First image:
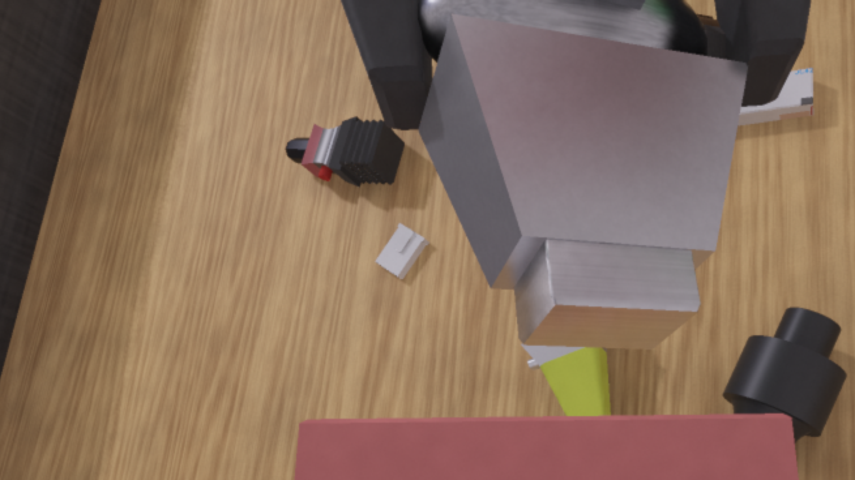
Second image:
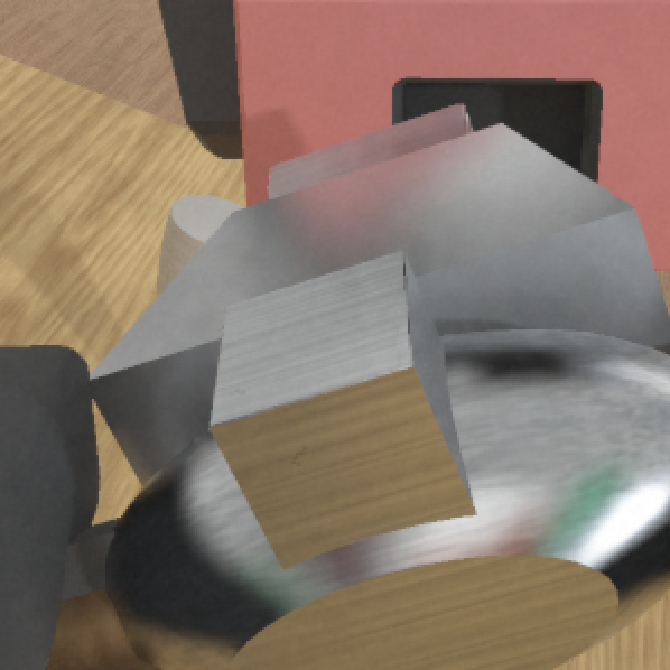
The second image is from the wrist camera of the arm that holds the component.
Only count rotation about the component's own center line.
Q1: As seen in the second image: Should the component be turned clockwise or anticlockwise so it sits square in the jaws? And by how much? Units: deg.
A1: Clockwise, 19.1 deg

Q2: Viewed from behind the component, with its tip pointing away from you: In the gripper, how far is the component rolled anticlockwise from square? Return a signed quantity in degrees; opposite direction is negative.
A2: 19.1

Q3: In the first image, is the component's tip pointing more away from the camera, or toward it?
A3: Toward
